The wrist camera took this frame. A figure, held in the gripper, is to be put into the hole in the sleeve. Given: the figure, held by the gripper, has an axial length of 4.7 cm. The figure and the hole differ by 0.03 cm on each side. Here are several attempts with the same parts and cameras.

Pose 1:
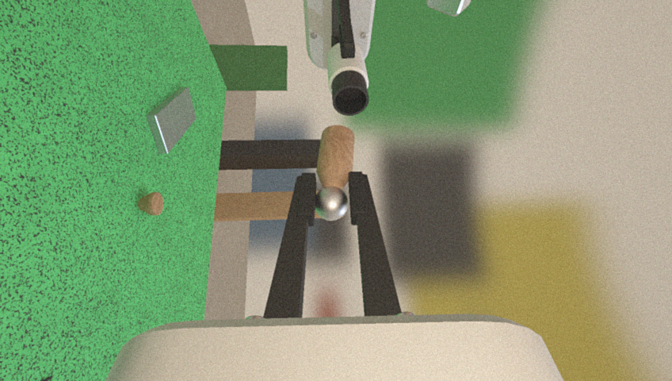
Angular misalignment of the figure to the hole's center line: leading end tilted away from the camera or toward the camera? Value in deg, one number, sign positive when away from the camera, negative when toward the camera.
-3

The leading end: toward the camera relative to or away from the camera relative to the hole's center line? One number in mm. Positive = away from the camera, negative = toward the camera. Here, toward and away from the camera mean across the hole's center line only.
0

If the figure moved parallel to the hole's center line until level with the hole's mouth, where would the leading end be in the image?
(335, 103)

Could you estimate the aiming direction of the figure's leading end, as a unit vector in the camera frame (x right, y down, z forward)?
[0.08, -0.84, 0.53]

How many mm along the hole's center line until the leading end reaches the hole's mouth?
26 mm

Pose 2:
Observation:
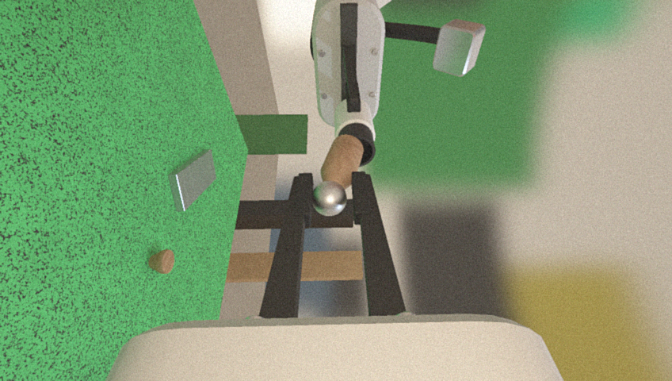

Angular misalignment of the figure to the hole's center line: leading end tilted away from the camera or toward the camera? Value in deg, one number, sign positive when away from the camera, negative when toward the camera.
2

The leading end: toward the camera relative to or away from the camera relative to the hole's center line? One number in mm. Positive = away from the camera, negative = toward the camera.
-6

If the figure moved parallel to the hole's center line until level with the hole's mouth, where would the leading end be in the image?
(347, 144)

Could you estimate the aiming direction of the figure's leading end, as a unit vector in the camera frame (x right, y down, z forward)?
[0.23, -0.65, 0.73]

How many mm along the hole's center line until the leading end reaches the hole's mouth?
4 mm

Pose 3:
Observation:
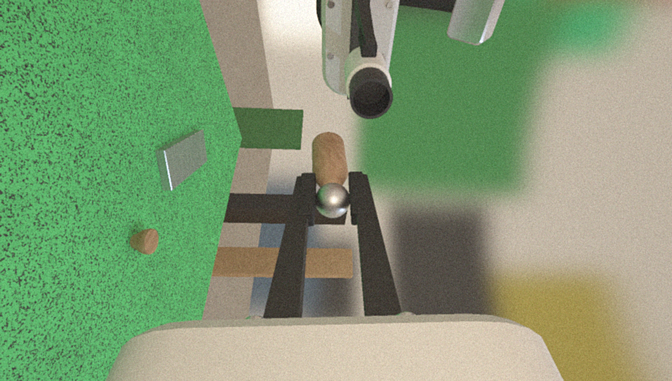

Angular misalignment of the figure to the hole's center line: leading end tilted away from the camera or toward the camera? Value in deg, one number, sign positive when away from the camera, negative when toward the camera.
-4

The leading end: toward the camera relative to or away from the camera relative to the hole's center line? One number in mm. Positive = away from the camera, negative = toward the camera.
21

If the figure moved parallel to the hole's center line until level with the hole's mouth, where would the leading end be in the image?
(327, 142)

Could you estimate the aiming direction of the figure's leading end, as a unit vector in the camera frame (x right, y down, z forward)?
[-0.07, -0.71, 0.70]

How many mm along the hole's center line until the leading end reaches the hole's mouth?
3 mm

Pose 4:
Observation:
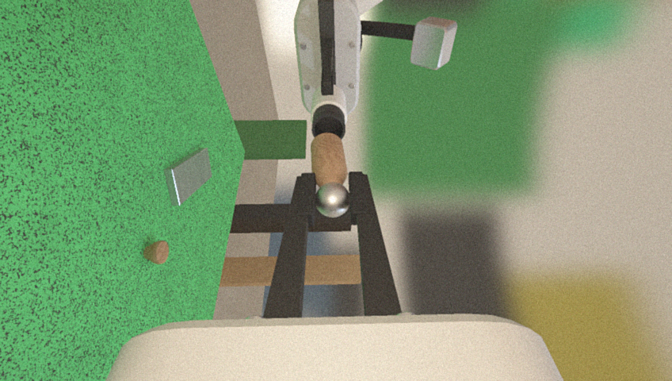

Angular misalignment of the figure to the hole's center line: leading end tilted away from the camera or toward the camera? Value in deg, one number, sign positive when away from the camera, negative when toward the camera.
-3

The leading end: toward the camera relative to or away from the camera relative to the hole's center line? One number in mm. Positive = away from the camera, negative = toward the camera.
-5

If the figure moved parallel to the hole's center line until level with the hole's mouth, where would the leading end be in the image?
(327, 122)

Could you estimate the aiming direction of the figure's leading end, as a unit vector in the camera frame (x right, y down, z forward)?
[-0.09, -0.69, 0.72]

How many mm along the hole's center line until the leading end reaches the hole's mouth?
26 mm

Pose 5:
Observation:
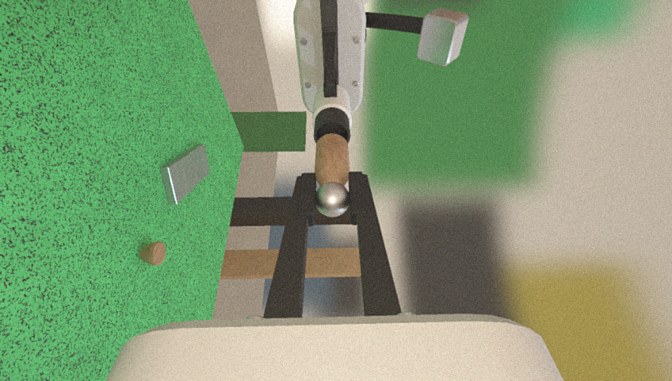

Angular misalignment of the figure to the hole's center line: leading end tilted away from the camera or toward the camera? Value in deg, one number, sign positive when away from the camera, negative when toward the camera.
0

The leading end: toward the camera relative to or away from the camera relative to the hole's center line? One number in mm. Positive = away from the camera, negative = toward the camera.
0

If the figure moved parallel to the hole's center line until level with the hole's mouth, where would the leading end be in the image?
(332, 136)

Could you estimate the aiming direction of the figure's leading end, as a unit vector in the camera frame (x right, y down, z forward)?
[-0.01, -0.67, 0.74]

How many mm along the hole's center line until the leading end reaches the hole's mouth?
11 mm
